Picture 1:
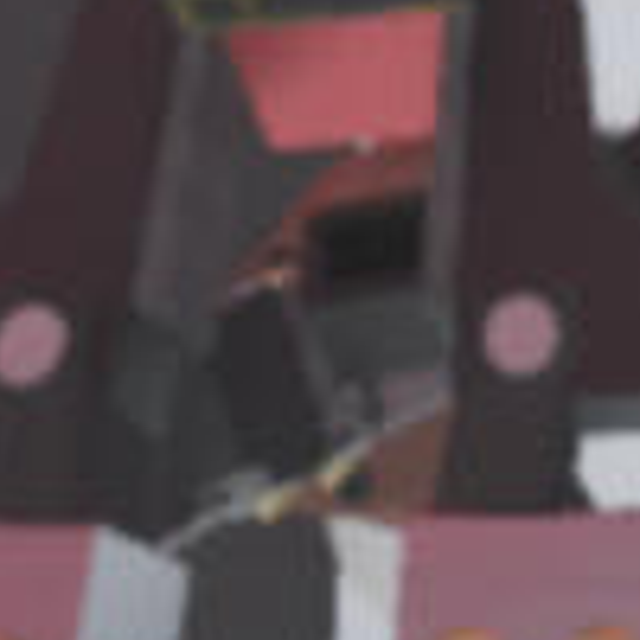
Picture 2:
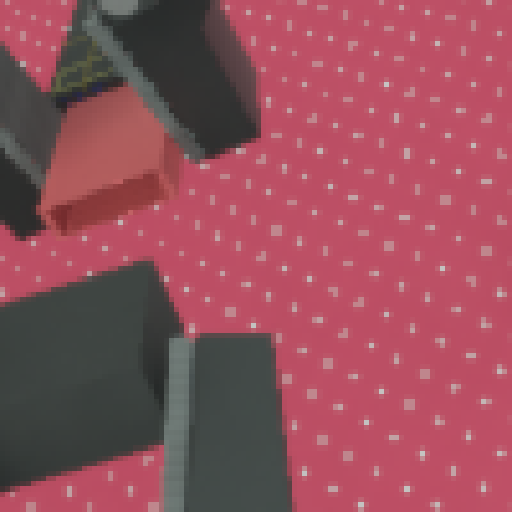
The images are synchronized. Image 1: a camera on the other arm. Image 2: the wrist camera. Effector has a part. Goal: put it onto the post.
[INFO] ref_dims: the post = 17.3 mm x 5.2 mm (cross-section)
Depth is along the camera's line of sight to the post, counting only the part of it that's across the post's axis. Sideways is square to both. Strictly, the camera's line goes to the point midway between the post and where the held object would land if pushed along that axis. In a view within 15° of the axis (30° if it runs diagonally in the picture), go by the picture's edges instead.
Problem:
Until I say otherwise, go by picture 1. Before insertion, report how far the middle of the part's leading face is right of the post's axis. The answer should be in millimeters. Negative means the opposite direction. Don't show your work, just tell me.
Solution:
-0.6

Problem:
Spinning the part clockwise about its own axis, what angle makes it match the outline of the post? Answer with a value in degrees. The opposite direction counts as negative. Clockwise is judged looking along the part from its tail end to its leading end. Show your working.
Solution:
Across its leading end, its midline runs from (298, 261) to (524, 213)
Matched to the post, that would run from (298, 251) to (524, 222)
So it's rolled about 5° clockwise
=> -5

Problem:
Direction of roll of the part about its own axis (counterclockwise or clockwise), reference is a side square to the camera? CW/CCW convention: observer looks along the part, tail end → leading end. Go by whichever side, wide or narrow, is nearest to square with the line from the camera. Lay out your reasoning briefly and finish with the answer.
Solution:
Across its leading end, its midline runs from (298, 261) to (524, 213)
Square to the camera, that would run from (304, 298) to (514, 178)
So it's rolled about 19° counterclockwise
=> counterclockwise

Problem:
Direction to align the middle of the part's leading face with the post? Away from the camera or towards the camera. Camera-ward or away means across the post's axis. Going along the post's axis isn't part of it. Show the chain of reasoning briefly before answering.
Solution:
Picture 1: leading end at (411, 237), post at (376, 110)
Picture 2: leading end at (74, 319), post at (108, 204)
Let g be the gap along the axis, d the offset away from picture 1's camera, and s the offset to the right in picture 1
s ≈ -0.6 mm
In picture 1 it looks 12.2 mm out along the axis: 0.48 g - 0.88 d = 12.2
In picture 2 it looks 12.9 mm out along the axis: 0.63 g + 0.74 d - 0.22 s = 12.9
Solving: g = 22.3 mm, d = -1.7 mm
=> away

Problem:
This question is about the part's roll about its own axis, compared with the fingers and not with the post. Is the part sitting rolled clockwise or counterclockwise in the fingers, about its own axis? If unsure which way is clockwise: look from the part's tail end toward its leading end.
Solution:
counterclockwise

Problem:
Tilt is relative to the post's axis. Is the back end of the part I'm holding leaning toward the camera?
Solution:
Yes.

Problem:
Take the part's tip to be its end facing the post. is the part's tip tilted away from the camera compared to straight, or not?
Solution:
yes
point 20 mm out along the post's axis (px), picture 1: (408, 207)
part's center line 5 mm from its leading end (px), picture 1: (422, 260)
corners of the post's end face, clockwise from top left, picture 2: (37, 211), (160, 167), (178, 197), (57, 240)
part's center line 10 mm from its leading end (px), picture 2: (62, 383)
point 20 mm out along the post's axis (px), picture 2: (84, 317)
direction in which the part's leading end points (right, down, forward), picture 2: [-0.05, -0.40, 0.92]
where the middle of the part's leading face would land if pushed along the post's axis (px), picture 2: (101, 193)
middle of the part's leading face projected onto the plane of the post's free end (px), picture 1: (376, 131)
